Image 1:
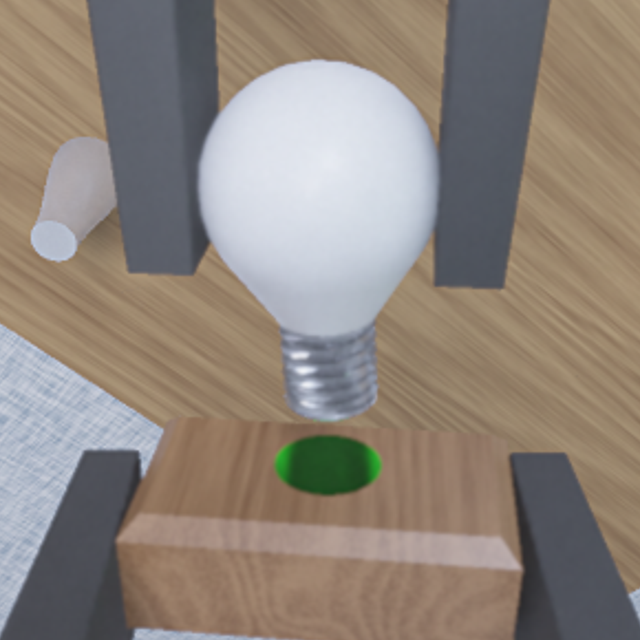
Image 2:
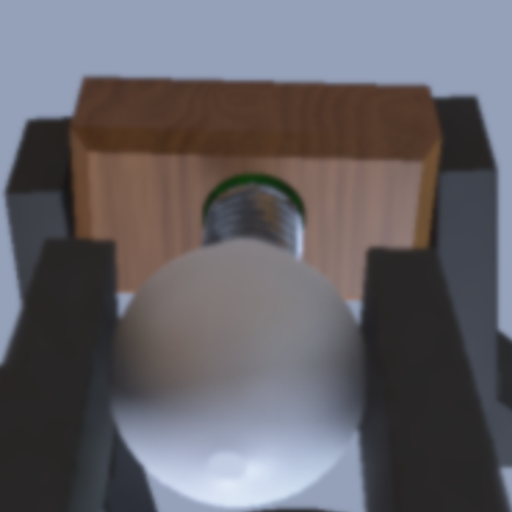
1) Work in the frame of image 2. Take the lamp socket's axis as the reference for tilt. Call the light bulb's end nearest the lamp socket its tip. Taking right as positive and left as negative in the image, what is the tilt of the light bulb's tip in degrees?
3.1°

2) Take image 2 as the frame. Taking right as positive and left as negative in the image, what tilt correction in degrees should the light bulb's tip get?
-3.1°

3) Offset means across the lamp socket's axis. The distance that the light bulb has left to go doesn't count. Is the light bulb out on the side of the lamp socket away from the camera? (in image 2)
No

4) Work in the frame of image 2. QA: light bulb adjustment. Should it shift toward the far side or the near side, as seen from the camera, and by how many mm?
Far side, 4 mm

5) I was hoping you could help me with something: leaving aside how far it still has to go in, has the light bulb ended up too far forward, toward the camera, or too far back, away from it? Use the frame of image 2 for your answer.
forward
